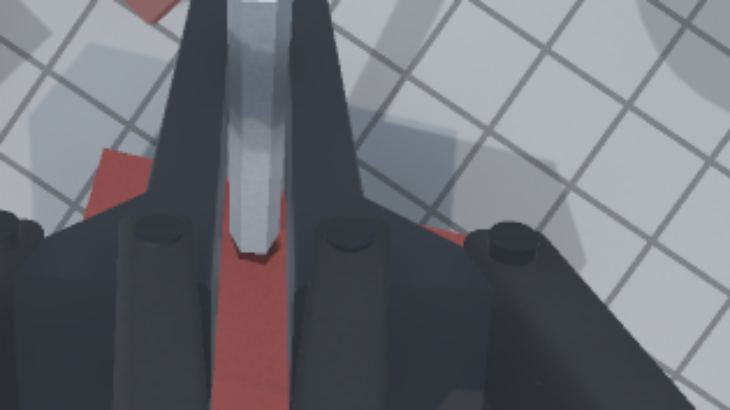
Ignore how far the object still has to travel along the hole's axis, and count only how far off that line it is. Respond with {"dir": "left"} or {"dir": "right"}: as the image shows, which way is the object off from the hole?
{"dir": "left"}

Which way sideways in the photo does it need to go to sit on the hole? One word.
right

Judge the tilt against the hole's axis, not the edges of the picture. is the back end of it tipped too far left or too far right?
left

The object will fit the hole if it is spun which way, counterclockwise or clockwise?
clockwise
